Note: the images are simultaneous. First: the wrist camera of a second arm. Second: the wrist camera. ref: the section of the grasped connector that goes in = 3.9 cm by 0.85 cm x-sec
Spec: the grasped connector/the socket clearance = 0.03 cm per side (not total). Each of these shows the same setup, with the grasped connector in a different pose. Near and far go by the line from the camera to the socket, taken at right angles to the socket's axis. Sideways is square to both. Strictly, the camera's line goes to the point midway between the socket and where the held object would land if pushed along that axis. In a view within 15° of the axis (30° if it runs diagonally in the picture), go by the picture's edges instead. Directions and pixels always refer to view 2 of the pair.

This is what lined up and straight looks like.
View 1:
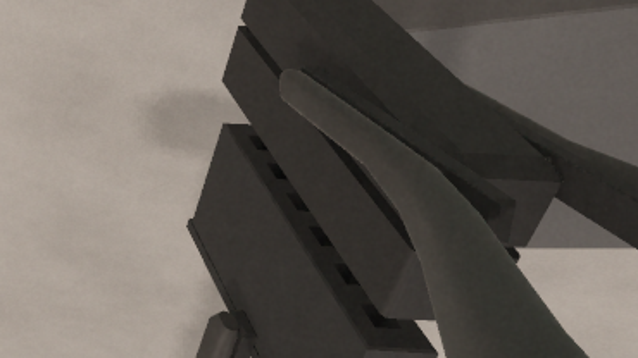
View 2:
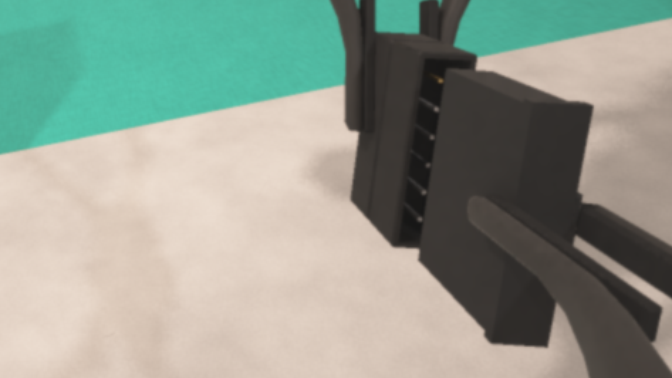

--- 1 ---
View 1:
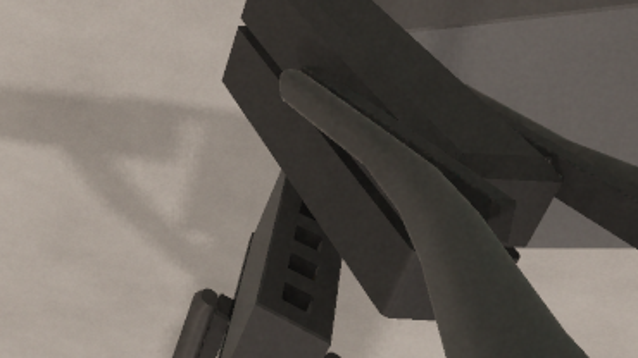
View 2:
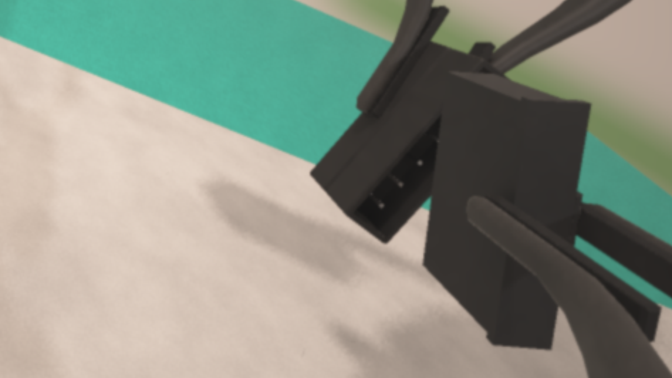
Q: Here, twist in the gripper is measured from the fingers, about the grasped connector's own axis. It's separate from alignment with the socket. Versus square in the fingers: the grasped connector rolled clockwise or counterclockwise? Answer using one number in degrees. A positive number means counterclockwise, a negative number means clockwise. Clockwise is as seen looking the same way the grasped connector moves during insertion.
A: 0
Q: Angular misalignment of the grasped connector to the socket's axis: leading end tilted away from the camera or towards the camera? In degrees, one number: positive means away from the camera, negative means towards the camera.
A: +2
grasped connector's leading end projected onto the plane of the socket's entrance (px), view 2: [432, 155]

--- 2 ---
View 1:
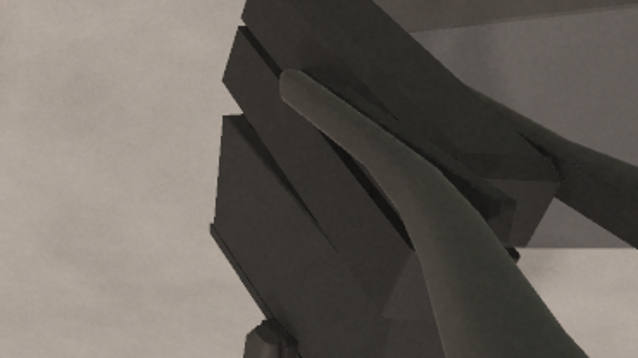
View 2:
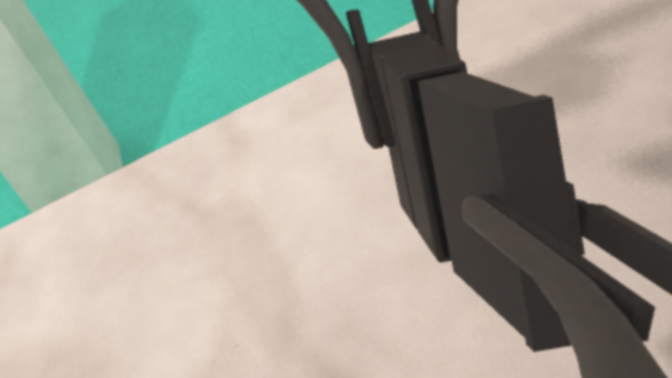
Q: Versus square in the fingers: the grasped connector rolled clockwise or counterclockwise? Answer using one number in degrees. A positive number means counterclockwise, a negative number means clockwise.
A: +16
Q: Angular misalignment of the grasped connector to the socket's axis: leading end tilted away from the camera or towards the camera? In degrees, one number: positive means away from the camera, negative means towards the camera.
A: +2
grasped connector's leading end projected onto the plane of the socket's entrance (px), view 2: [451, 166]

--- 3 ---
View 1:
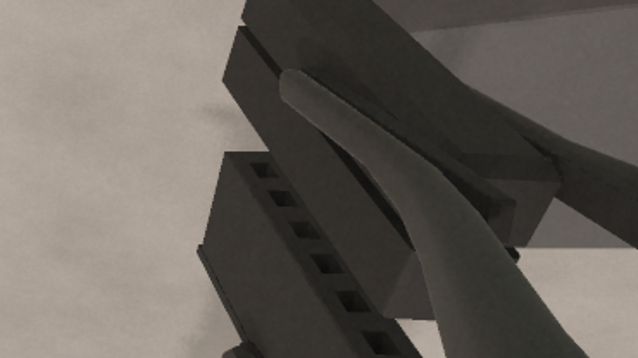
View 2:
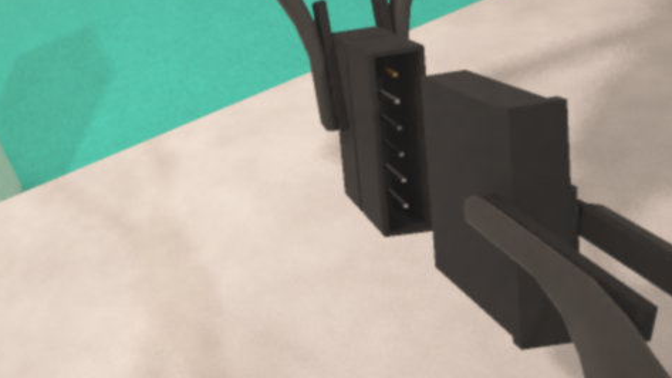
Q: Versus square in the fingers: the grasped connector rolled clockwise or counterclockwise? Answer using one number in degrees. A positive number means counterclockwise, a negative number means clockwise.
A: +11
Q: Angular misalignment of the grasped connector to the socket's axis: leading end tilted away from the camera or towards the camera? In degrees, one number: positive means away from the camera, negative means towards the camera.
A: -2
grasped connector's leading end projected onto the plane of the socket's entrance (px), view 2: [415, 145]

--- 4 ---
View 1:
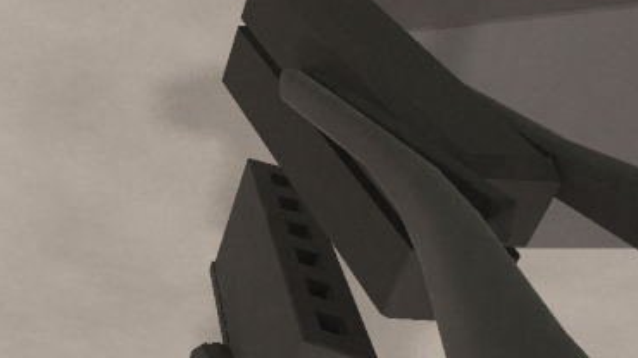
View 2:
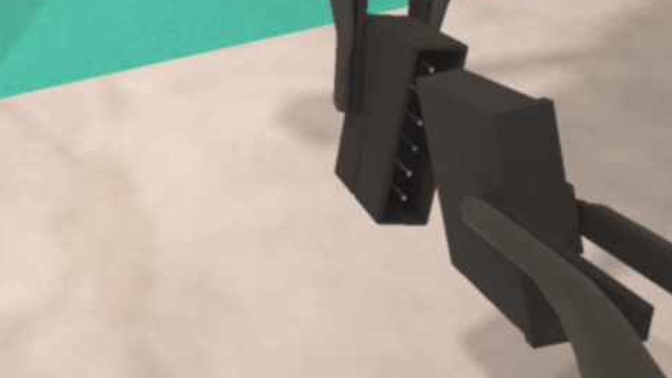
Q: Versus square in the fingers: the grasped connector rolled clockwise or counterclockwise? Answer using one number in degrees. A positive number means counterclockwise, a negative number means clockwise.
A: +18
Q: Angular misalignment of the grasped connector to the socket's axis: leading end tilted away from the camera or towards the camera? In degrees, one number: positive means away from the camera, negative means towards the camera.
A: +7
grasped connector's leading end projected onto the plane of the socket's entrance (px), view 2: [420, 139]
